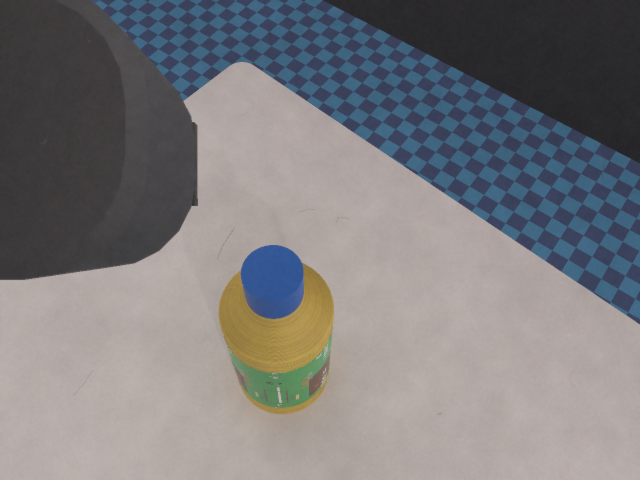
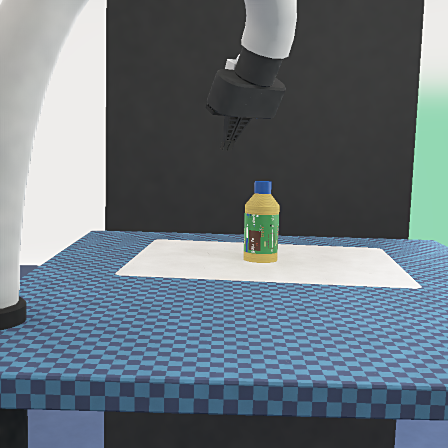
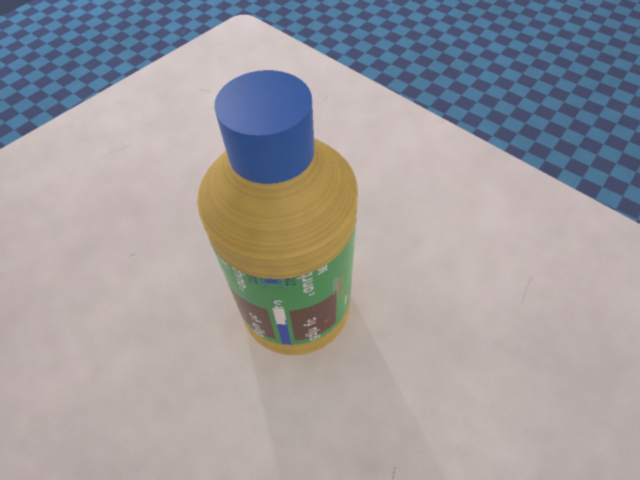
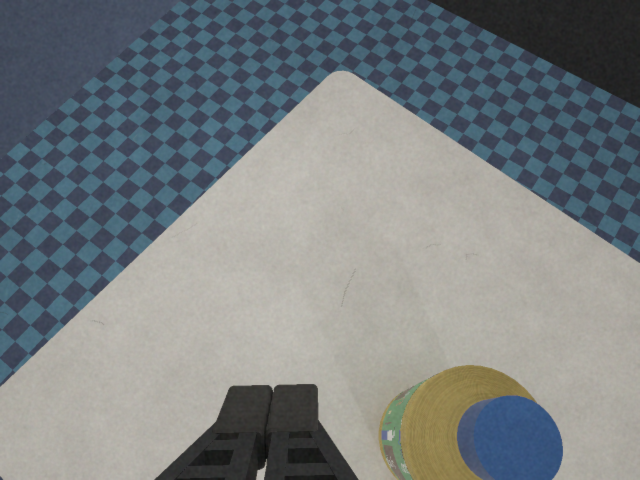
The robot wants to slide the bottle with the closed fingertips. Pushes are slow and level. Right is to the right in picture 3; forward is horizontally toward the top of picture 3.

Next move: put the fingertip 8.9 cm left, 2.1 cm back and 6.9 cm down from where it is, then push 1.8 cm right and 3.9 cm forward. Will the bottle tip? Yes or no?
Yes

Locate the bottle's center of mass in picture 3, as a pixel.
[286, 246]
